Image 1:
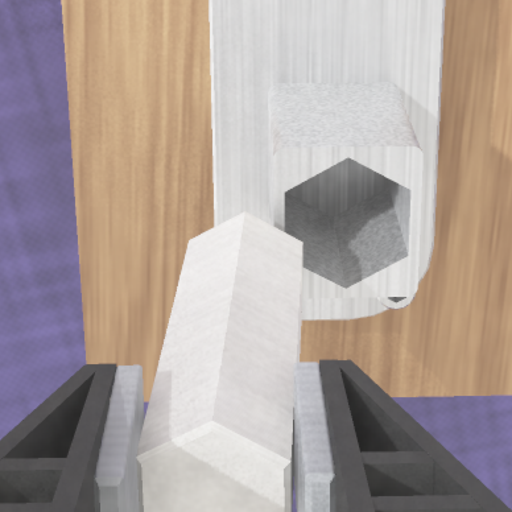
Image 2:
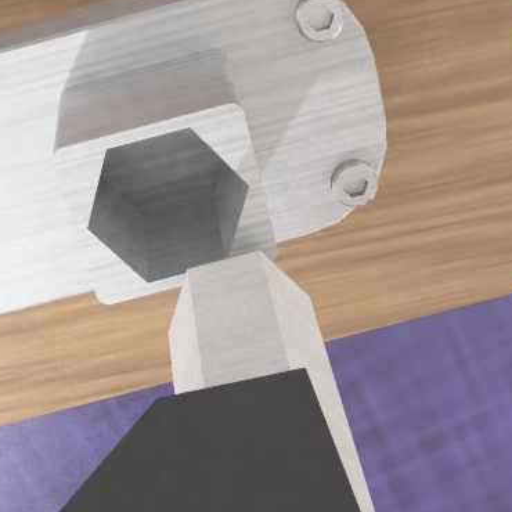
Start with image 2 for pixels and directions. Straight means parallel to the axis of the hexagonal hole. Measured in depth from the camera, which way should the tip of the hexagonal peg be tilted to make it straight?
Away from the camera
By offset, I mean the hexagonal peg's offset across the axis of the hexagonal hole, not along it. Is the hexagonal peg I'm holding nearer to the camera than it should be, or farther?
It's farther than it should be.
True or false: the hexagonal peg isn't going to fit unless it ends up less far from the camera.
True
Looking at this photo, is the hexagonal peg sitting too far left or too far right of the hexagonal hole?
It's sitting too far right.
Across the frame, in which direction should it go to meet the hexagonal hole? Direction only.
left
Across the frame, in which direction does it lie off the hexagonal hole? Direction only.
right
